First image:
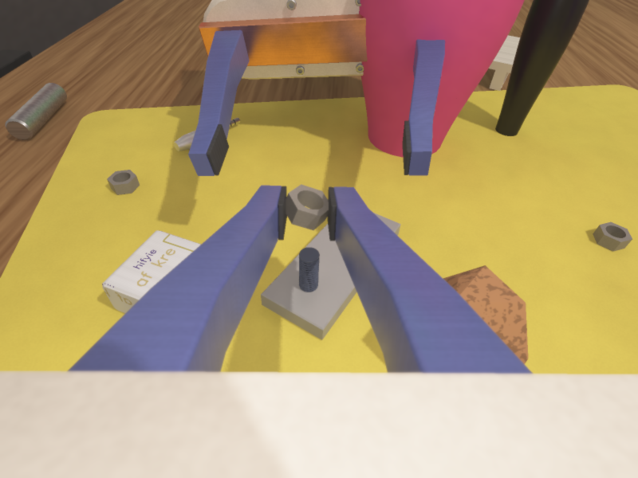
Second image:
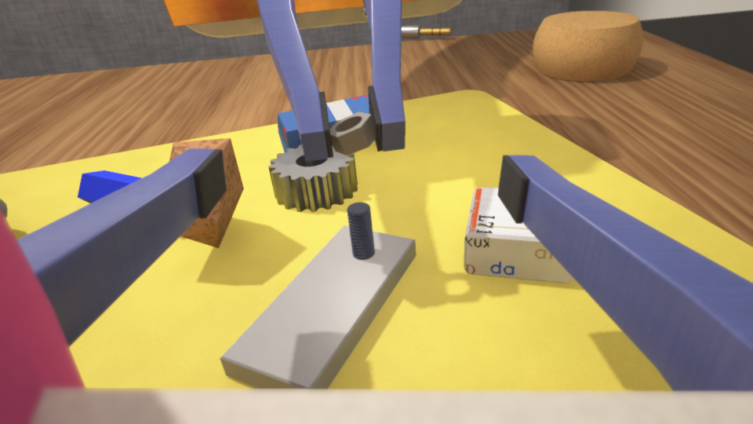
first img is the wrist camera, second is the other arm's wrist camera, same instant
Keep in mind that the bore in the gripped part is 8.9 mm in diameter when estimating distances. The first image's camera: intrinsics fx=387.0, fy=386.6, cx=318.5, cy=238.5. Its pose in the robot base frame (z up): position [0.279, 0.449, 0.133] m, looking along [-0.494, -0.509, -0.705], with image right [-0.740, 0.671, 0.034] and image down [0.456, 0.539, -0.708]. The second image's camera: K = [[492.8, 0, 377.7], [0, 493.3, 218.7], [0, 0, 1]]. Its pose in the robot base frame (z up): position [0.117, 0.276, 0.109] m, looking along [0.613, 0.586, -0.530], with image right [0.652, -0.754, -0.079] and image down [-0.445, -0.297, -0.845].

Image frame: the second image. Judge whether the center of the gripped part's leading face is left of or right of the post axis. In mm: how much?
right, 2.0 mm

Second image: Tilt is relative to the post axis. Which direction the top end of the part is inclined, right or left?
It is inclined to the left.

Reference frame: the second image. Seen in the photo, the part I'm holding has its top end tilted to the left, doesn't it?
Yes

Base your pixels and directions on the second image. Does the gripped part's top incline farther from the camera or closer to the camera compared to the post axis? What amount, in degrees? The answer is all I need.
0°

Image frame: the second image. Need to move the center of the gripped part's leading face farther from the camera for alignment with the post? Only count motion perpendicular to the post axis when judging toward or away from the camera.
no

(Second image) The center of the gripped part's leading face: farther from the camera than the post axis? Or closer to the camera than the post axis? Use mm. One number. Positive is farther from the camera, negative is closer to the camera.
+2.4
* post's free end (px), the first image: [309, 254]
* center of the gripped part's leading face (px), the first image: [303, 214]
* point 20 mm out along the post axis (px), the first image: [310, 213]
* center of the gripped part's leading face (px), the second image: [357, 143]
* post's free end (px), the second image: [358, 207]
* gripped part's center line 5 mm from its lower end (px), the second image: [350, 129]
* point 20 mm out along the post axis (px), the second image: [351, 151]
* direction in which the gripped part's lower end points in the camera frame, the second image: [0.38, 0.77, 0.52]
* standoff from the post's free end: 21.6 mm
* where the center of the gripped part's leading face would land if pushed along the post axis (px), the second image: [364, 203]
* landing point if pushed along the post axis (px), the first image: [303, 258]
